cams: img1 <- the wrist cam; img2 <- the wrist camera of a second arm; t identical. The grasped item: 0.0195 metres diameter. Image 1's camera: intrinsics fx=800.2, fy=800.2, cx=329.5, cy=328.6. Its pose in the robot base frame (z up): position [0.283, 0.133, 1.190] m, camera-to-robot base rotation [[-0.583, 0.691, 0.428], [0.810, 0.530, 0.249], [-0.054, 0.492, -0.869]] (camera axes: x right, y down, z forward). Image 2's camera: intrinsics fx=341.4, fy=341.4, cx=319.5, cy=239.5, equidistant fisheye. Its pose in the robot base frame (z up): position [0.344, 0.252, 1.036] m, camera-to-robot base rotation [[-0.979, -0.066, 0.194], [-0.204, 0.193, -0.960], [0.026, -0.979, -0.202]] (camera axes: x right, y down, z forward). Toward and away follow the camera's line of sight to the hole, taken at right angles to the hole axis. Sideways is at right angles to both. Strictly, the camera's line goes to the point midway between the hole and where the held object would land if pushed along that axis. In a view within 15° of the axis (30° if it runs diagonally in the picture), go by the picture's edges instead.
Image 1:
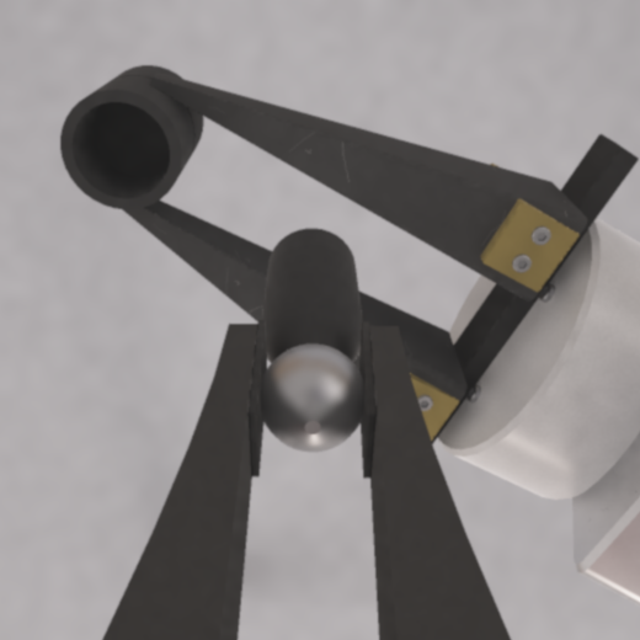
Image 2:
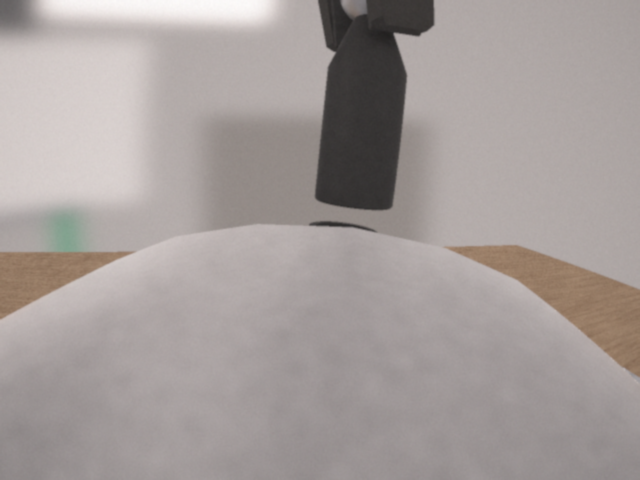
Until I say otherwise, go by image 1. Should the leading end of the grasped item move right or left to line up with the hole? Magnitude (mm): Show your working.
Leading end at [312, 268], hole at [121, 151]
Gap along the axis ≈ 16.3 mm
Pushed straight in, it lands at [312, 243]
Its miss has a component of 211.7 px right
Scale that way ≈ 4.32 px/mm
Offset = 211.7 / 4.32 = 49.0 mm
Final answer: 49.0 mm left

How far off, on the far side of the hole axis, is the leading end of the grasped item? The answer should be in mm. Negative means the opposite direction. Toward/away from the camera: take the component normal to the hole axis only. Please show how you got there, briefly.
Image 1: leading end at [312, 268], hole at [121, 151]
Image 2: leading end at [353, 203], hole at [343, 228]
Let g be the gap along the axis, d the offset away from image 1's camera, and s the offset to the right in image 1
s ≈ 49.0 mm
In image 1 it looks -9.9 mm out along the axis: 0.33 g + 0.87 d - 0.37 s = -9.9
In image 2 it looks 6.6 mm out along the axis: 0.98 g - 0.02 d - 0.19 s = 6.6
Solving: g = 16.3 mm, d = 3.3 mm
Final answer: +3.3

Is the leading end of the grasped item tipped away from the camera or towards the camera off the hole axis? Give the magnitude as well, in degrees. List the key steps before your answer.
If it were straight, the grasped item would be seen about 22° from end-on
It's seen about 23° from end-on
Its tail end leans 23 - 22 = 1° away from the camera, so its leading end points towards the camera
Final answer: 1° towards

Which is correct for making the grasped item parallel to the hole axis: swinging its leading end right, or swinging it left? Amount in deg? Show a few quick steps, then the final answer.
Leading end at [312, 268]
50 mm back along its center line: [312, 383]
If it were straight, that would be at [309, 379]
The difference has a component of 4.9 px right
At about 5.86 px/mm, that's 4.9 / 5.86 = 0.8 mm
Its tail end leans asin(0.8 / 50) = 1° that way, so its leading end points left
Final answer: 1° right
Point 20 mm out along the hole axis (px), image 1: [99, 174]
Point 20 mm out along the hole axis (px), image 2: [349, 178]
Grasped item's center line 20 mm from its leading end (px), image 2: [362, 122]
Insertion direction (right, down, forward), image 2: [-0.11, 0.97, 0.23]
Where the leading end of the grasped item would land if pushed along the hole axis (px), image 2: [345, 265]

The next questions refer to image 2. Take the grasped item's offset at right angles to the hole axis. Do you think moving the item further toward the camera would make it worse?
Yes
